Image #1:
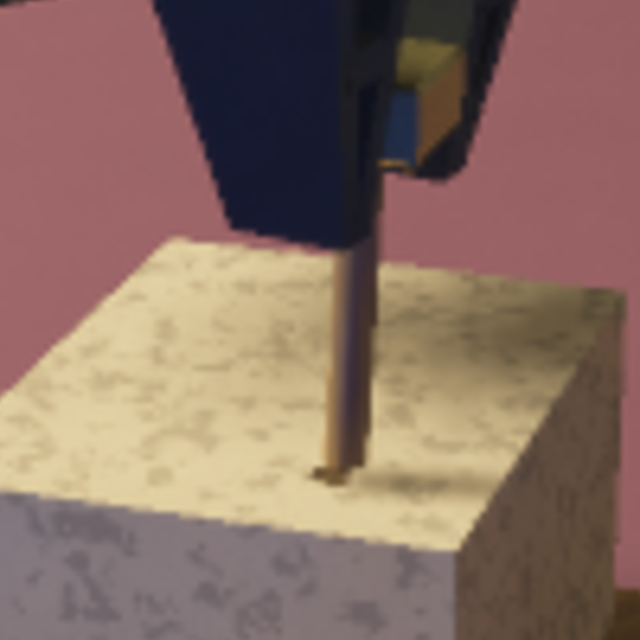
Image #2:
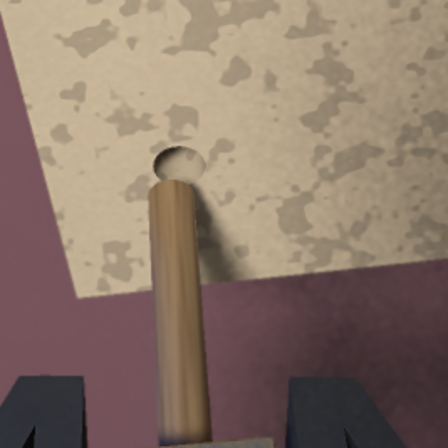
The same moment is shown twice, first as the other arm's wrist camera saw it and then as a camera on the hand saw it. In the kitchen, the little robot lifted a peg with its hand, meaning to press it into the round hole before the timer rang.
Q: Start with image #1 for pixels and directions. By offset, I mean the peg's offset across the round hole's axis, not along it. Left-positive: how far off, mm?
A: -1 mm
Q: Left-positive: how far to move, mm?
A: 1 mm
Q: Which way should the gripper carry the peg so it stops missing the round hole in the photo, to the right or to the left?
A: It should carry it to the left.
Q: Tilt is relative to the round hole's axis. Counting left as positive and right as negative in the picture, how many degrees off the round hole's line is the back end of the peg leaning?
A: -3°
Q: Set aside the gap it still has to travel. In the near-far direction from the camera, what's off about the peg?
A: It's too near the camera.
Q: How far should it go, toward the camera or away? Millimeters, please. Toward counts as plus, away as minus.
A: -1 mm
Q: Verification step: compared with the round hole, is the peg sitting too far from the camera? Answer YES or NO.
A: NO
